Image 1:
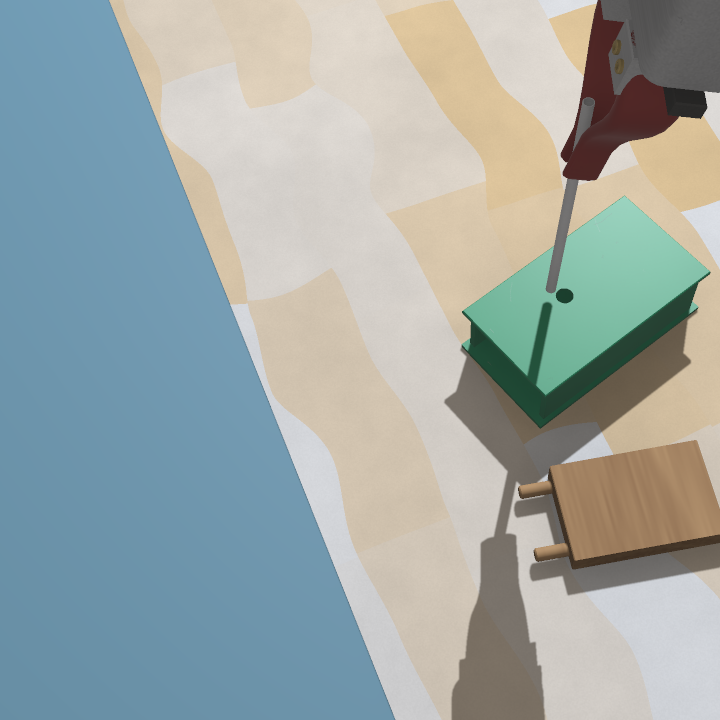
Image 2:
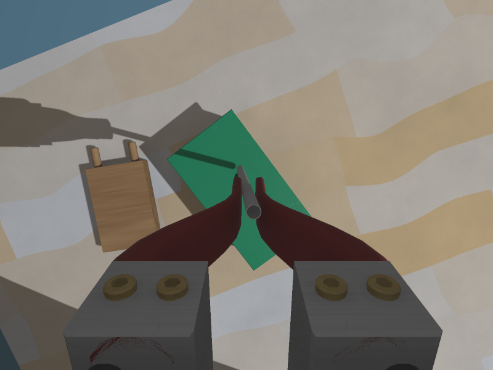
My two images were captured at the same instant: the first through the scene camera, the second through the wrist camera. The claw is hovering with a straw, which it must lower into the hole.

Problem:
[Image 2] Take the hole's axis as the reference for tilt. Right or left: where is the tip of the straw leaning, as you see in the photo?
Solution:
left

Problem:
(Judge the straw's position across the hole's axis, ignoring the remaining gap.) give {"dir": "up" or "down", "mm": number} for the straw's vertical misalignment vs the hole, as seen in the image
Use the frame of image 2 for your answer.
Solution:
{"dir": "up", "mm": 7}

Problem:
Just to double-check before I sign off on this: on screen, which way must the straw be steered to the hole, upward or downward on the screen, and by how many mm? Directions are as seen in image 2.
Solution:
Downward, 7 mm

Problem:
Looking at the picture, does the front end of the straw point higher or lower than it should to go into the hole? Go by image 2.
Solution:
higher

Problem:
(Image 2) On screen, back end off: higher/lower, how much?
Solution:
Lower, 3°
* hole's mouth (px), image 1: (564, 295)
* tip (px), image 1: (550, 289)
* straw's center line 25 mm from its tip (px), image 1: (557, 254)
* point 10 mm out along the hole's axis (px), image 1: (566, 283)
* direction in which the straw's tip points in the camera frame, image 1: [0.02, 0.53, 0.85]
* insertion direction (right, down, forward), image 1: [0.06, 0.48, 0.88]
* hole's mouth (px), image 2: (240, 177)
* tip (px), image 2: (240, 168)
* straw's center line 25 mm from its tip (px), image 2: (241, 173)
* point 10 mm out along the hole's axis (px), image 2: (239, 179)
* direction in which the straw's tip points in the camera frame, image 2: [-0.05, -0.16, 0.99]
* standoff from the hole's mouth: 6 mm
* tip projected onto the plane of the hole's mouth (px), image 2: (240, 168)
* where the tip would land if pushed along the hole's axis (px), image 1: (549, 296)
